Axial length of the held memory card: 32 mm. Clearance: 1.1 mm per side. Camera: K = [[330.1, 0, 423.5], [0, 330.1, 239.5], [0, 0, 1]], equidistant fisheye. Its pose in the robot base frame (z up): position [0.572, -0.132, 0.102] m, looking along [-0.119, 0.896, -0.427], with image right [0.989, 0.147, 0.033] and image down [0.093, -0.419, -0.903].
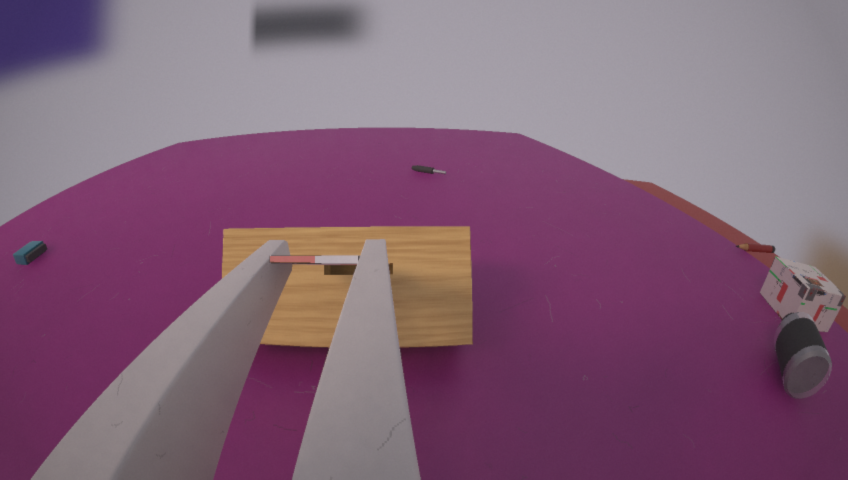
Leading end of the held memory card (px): [341, 261]
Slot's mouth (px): [358, 269]
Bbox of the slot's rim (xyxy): [324, 263, 393, 274]
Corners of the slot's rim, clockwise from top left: [324, 263], [392, 263], [393, 274], [324, 274]
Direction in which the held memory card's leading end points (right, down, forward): [-0.01, 0.08, 1.00]
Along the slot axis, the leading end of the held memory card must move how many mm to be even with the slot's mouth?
Unclear when looking along the axis: probably 0 to 14 mm. A look from the side would settle it.
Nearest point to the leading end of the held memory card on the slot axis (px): [354, 268]
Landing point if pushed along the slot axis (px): [345, 263]
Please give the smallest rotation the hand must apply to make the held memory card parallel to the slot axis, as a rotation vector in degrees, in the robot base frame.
[-3, 2, 4]
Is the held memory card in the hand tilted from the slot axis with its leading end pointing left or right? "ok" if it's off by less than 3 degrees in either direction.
Right
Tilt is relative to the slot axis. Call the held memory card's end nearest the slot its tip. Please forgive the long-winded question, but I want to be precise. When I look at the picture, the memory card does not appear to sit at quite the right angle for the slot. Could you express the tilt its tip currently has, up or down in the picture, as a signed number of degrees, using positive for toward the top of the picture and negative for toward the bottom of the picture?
+2.4°
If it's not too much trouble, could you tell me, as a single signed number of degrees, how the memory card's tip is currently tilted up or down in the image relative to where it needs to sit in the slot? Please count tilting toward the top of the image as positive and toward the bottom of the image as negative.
+2.4°
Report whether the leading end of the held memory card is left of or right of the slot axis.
Left
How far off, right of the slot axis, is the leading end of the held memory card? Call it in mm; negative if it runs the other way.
-4.7
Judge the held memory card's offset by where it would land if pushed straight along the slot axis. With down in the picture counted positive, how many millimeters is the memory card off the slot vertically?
-2.0 mm
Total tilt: 5.0 degrees
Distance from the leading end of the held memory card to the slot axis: 5.1 mm
